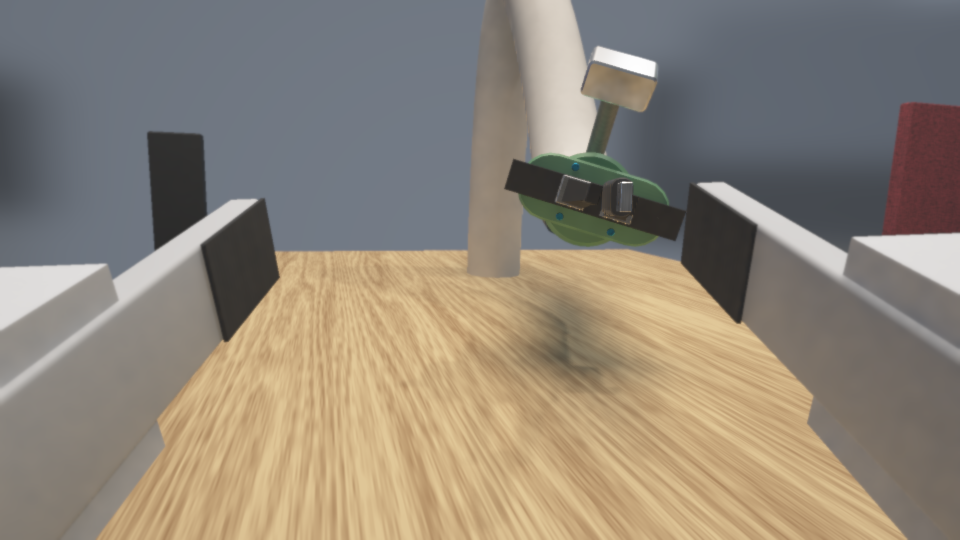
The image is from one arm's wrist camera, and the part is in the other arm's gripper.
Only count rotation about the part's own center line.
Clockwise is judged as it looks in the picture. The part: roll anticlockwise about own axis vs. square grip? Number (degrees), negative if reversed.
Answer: 15.7

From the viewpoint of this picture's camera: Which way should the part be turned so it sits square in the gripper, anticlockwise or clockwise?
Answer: clockwise

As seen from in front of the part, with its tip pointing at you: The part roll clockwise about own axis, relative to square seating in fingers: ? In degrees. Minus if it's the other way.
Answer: -15.7

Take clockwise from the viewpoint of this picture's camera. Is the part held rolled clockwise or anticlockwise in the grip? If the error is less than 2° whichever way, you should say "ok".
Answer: anticlockwise
